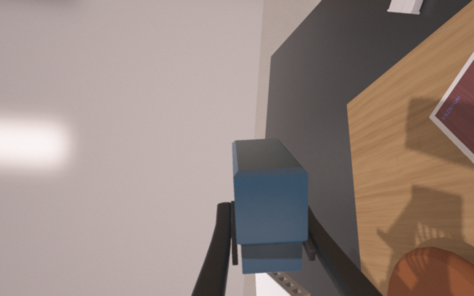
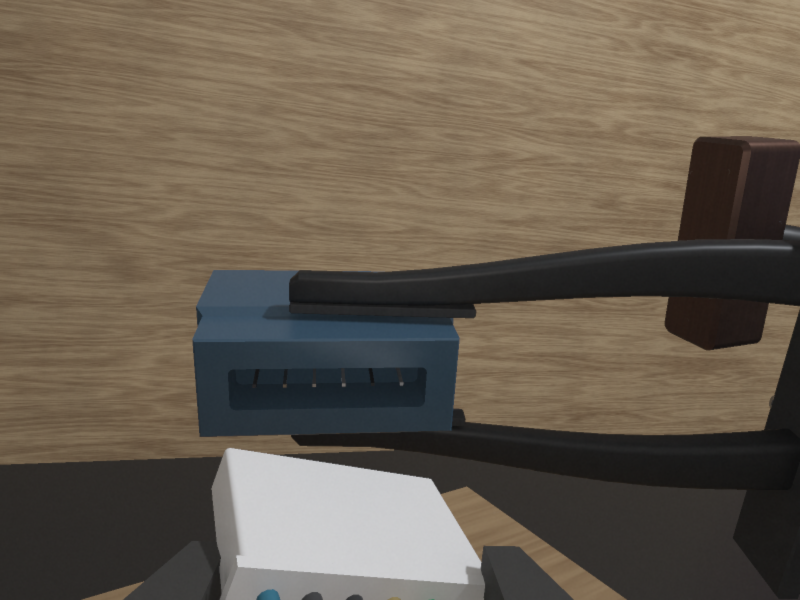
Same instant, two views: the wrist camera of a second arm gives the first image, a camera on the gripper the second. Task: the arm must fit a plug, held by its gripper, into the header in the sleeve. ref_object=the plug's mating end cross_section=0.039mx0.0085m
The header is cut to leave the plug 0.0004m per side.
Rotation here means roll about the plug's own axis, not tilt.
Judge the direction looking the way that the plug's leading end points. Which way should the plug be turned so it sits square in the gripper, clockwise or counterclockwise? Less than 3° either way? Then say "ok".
Counterclockwise
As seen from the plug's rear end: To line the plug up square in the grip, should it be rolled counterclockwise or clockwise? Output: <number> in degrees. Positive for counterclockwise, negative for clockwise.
19
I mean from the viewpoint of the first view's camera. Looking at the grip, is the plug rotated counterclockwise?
Yes
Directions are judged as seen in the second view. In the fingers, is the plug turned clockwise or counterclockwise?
Clockwise
